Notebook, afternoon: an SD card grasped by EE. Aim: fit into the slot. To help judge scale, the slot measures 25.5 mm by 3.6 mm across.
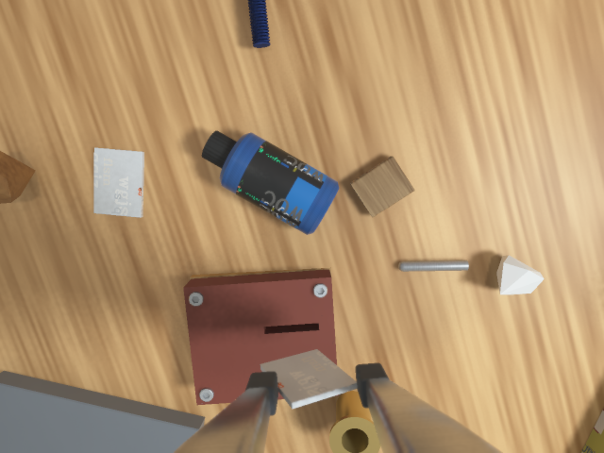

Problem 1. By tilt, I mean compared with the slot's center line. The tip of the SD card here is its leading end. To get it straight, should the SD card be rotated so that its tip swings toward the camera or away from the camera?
Toward the camera
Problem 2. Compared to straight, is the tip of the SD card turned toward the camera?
No
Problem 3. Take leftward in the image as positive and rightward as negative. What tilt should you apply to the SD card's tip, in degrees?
-23°
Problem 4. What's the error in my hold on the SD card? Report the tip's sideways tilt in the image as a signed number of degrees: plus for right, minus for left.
-23°
